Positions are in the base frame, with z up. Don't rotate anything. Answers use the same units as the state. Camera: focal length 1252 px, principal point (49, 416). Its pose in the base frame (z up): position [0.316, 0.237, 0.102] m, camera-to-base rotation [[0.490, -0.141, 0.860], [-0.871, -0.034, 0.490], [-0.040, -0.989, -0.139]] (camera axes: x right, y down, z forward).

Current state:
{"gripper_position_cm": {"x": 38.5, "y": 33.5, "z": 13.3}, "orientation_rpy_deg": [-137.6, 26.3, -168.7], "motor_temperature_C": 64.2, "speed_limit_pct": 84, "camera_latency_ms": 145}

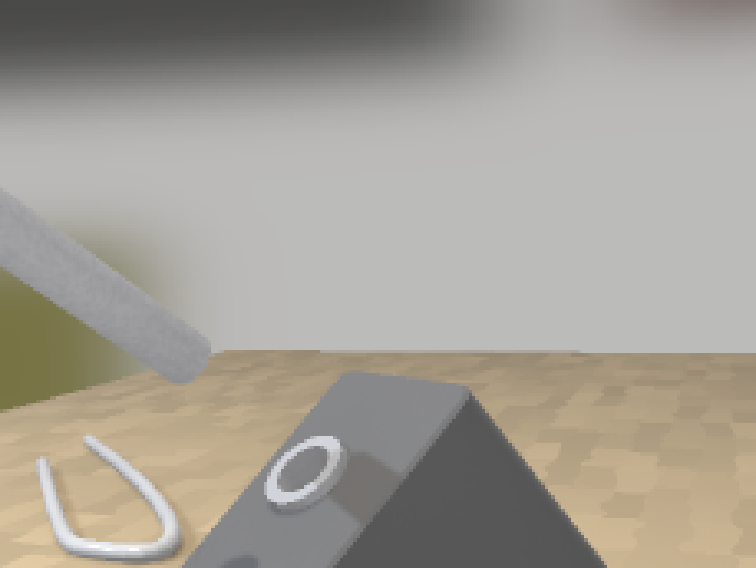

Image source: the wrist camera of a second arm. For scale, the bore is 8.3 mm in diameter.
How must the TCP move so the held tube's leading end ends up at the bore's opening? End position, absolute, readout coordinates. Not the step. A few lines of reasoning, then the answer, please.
Now at {"x": 38.5, "y": 33.5, "z": 13.3}
Move by {"x": 1.2, "y": -1.1, "z": -1.6}
x: 38.5 + 1.2 = 39.7
y: 33.5 - 1.1 = 32.4
z: 13.3 - 1.6 = 11.7
So: {"x": 39.7, "y": 32.4, "z": 11.7}

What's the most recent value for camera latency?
145 ms
